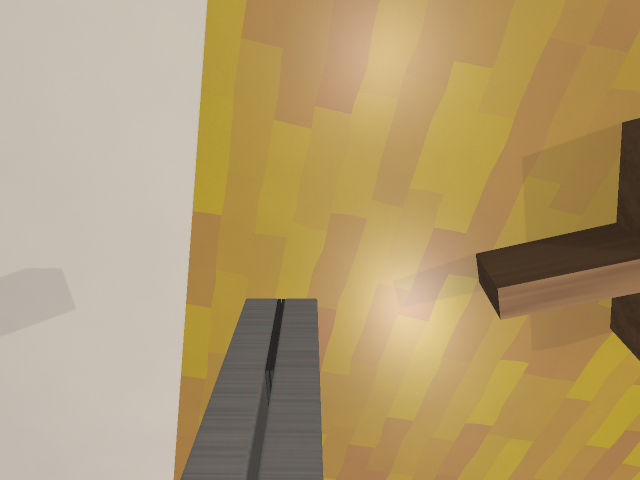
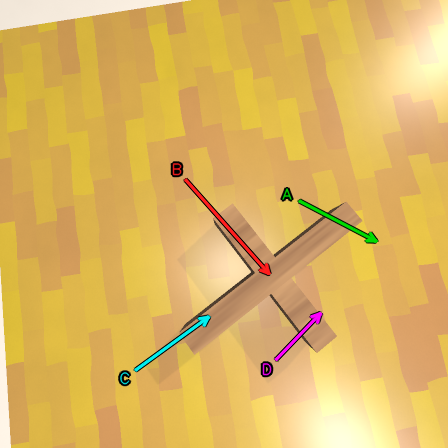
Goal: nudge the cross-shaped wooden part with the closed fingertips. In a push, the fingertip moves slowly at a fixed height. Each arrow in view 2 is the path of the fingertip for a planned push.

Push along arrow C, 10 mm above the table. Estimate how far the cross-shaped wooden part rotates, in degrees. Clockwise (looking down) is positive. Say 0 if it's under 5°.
0
